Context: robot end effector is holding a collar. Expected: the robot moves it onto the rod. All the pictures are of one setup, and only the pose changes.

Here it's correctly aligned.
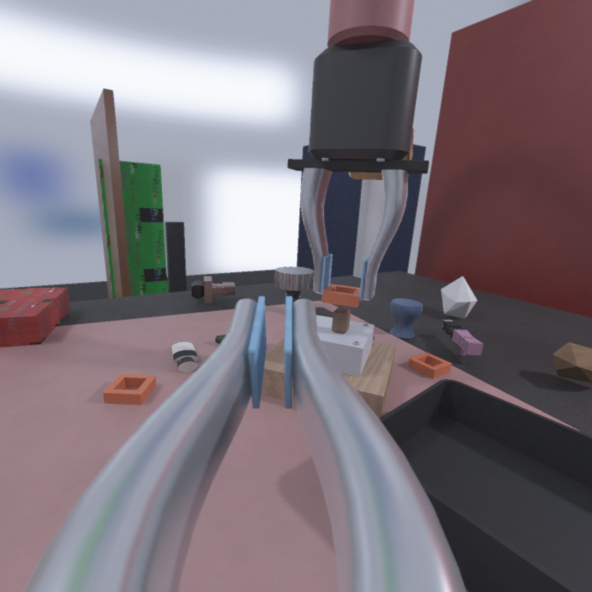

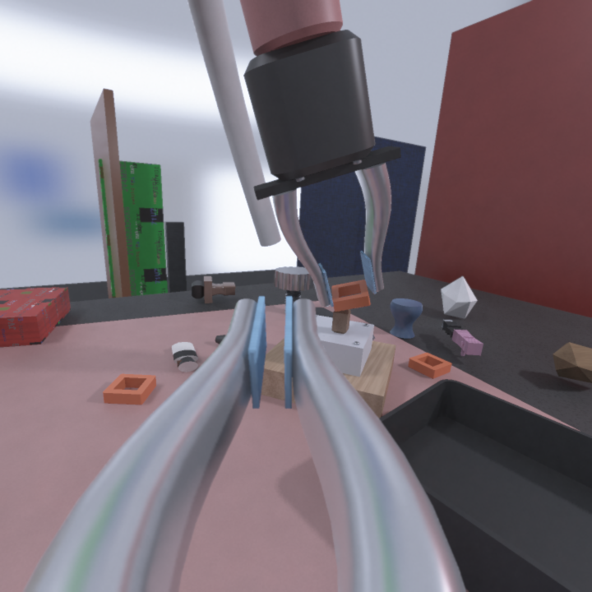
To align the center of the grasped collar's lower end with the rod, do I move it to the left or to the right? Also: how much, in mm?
left, 6 mm
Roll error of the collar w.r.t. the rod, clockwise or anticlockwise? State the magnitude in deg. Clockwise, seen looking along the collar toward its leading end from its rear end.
anticlockwise, 15°
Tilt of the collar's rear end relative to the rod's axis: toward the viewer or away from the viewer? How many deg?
toward, 15°
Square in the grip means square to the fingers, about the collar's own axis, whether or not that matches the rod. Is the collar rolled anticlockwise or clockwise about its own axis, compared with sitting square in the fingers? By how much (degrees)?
clockwise, 13°
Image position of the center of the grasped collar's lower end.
(351, 300)
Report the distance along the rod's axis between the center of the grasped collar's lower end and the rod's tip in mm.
6 mm

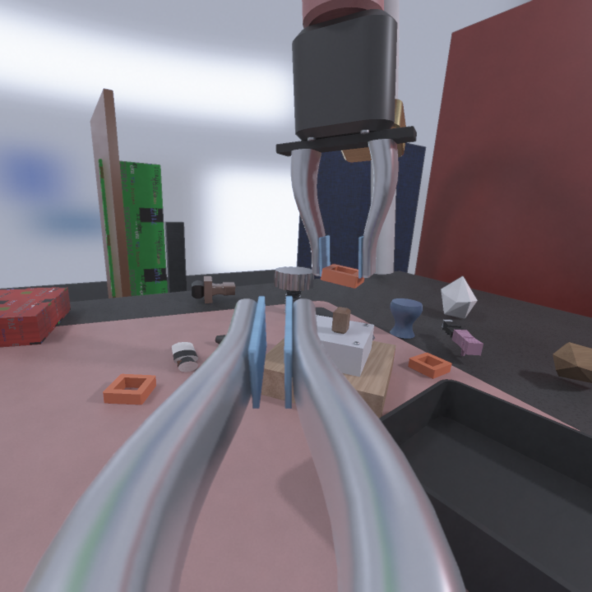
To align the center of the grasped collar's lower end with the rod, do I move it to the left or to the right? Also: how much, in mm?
right, 2 mm
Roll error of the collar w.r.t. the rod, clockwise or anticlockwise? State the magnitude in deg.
clockwise, 3°
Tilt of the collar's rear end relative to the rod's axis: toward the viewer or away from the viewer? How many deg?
toward, 1°
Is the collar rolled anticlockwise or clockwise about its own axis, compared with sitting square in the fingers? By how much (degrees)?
0°
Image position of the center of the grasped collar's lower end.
(342, 281)
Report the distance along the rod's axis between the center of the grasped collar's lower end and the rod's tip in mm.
20 mm

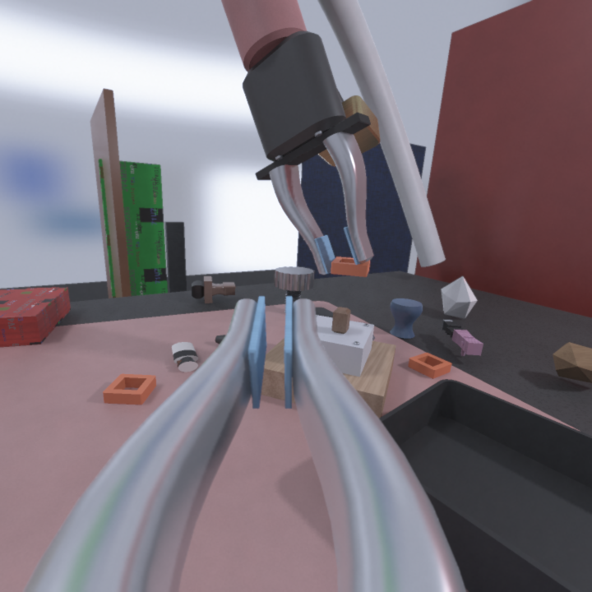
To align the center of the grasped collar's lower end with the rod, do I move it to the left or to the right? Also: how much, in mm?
left, 3 mm
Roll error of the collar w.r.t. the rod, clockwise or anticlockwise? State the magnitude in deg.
anticlockwise, 5°
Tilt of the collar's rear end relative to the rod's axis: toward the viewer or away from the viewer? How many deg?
toward, 1°
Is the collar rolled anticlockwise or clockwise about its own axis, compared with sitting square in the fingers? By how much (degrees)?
anticlockwise, 18°
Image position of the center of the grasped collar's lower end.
(350, 271)
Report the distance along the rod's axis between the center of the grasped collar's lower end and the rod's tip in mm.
26 mm

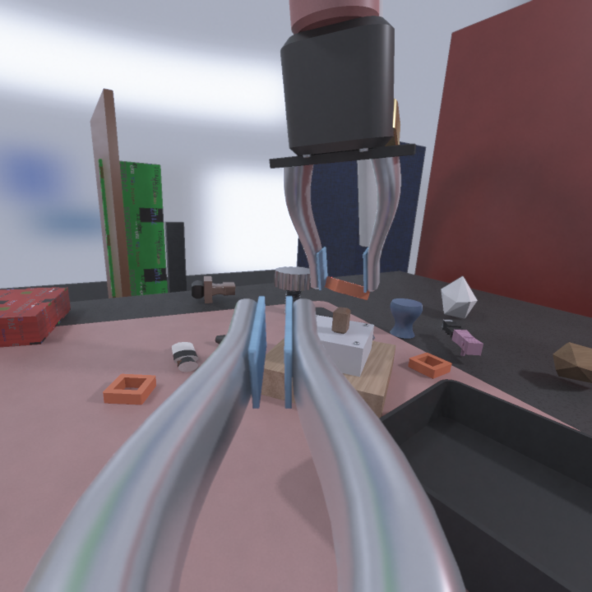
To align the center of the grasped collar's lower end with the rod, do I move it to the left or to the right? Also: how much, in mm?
left, 1 mm
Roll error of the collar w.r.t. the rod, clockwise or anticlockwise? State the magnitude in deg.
anticlockwise, 32°
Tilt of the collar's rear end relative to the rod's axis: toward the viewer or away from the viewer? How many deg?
away, 11°
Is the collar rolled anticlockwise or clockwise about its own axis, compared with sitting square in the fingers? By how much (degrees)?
anticlockwise, 34°
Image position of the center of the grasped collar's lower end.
(345, 293)
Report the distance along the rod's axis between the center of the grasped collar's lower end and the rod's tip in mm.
12 mm

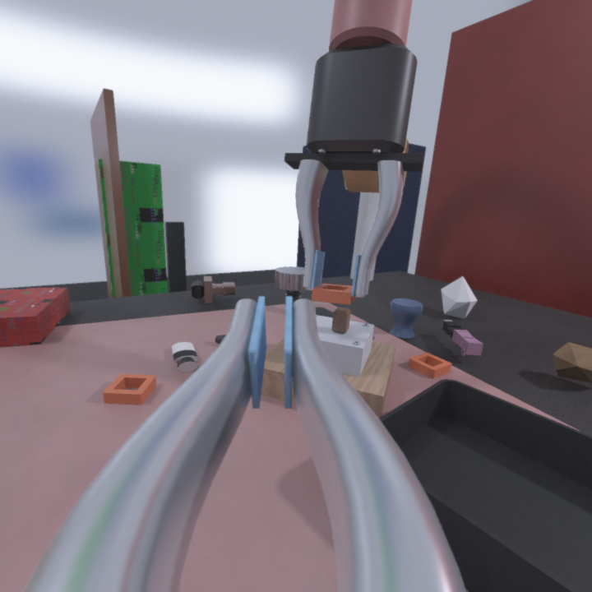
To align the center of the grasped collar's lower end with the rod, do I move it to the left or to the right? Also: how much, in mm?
right, 6 mm
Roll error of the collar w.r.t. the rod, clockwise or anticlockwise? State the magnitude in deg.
0°
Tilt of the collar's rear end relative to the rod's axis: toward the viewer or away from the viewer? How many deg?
away, 4°
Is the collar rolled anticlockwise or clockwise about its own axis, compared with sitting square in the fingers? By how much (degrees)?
0°
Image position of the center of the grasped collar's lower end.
(334, 299)
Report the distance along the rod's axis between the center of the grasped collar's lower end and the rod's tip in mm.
10 mm

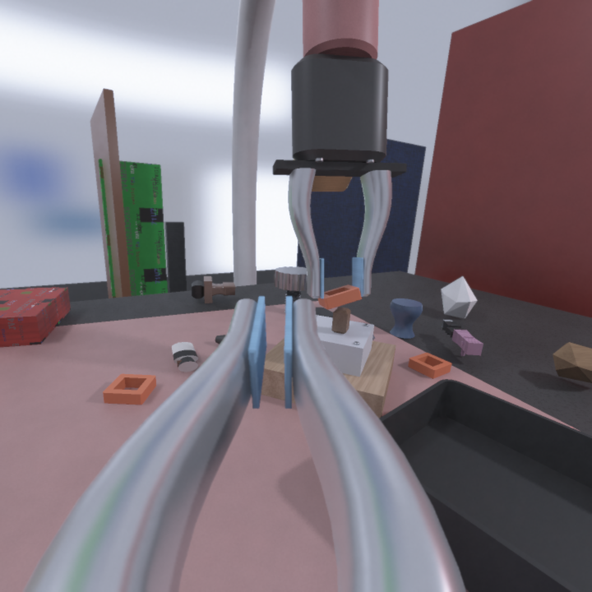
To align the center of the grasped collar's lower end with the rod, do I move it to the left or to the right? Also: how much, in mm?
right, 2 mm
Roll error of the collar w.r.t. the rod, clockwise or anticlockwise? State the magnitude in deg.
anticlockwise, 31°
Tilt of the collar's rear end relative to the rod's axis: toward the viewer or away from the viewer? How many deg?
away, 3°
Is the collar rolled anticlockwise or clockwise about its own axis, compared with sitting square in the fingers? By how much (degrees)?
clockwise, 1°
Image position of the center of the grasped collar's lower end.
(339, 302)
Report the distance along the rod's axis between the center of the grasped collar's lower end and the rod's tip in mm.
6 mm

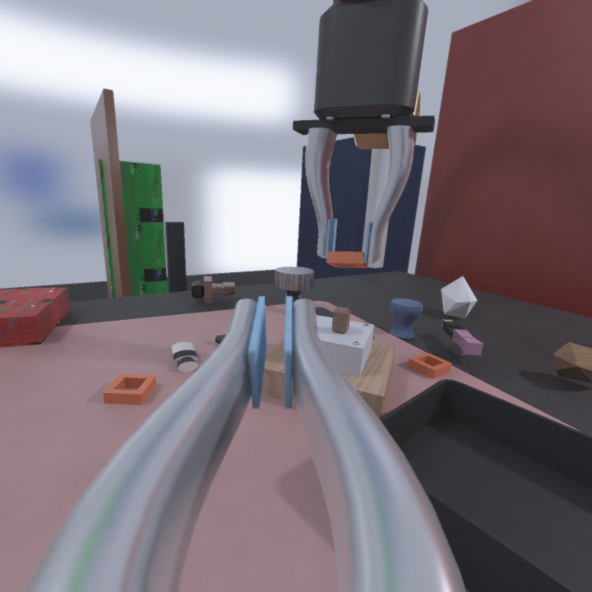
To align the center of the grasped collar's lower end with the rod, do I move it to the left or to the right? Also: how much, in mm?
left, 1 mm
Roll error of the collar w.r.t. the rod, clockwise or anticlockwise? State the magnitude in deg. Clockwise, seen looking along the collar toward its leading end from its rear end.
clockwise, 2°
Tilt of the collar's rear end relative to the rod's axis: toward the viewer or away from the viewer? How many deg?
away, 16°
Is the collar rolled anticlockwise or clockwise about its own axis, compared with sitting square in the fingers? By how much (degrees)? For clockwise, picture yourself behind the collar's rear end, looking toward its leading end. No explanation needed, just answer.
clockwise, 1°
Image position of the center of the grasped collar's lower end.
(348, 265)
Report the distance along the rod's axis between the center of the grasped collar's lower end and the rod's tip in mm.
31 mm
